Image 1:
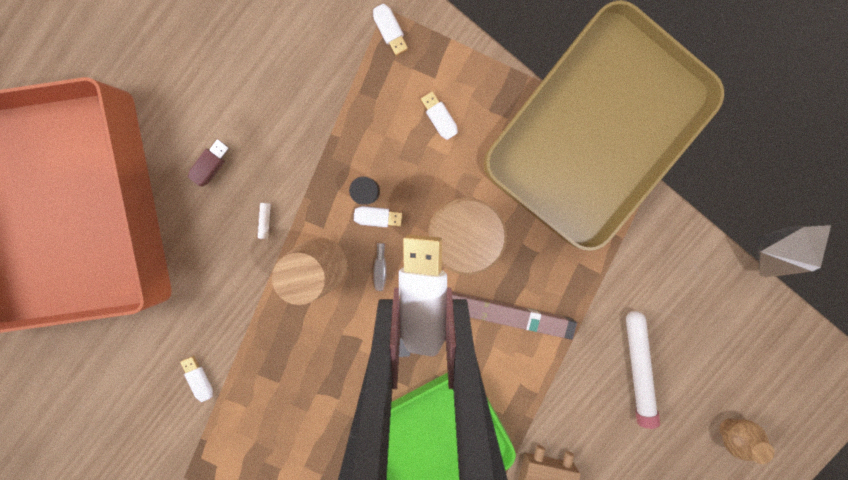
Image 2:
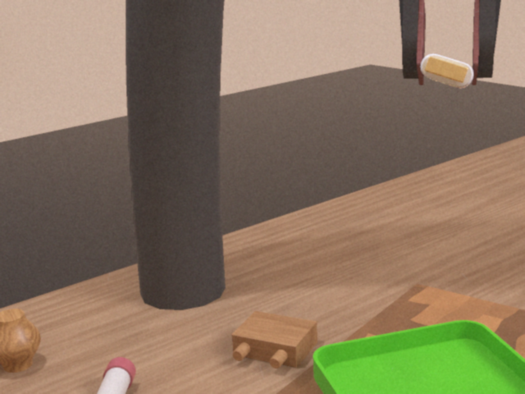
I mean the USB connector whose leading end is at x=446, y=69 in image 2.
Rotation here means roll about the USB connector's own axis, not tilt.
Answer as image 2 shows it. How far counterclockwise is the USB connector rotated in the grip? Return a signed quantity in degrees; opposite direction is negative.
-18
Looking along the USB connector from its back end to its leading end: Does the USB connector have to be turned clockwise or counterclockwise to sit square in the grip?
clockwise
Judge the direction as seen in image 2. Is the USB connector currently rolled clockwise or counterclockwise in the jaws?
clockwise
